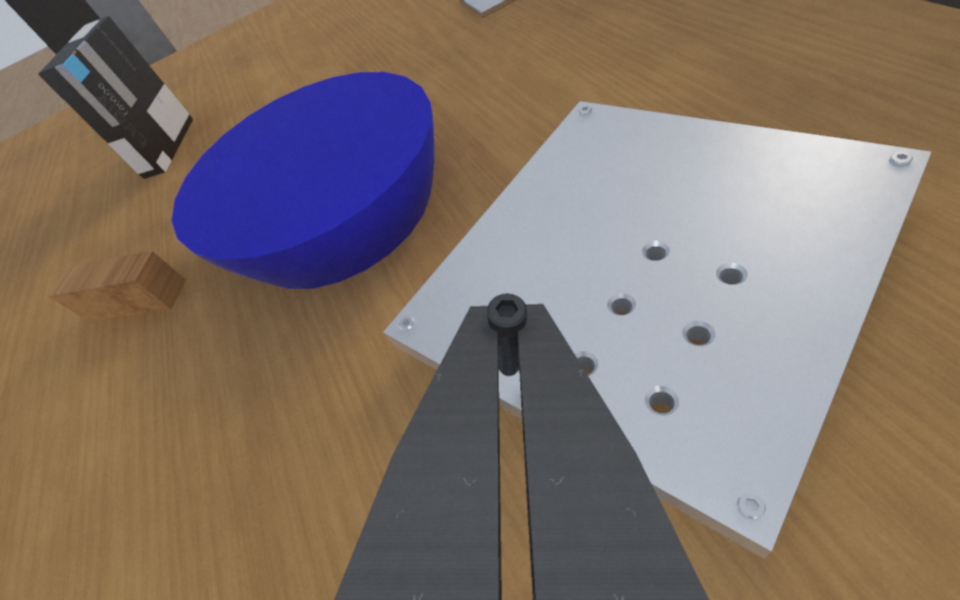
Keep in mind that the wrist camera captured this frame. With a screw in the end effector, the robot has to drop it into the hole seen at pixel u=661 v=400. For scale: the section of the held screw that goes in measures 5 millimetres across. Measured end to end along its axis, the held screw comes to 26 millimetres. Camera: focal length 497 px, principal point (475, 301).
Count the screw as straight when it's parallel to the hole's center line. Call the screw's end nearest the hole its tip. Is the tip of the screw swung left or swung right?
It's swung left.

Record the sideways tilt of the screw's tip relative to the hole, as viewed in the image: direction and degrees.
Left, 11°

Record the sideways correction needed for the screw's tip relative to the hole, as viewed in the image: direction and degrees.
Right, 11°

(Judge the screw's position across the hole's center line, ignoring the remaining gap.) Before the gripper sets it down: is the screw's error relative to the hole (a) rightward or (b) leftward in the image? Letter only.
b

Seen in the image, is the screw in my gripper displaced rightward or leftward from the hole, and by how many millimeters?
Leftward, 32.1 mm

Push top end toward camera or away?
away

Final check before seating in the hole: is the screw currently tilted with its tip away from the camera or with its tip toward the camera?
It is tilted with its tip 6° away from the camera.

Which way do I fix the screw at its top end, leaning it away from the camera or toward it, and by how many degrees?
Away from the camera, 6°

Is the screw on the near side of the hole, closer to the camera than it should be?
No
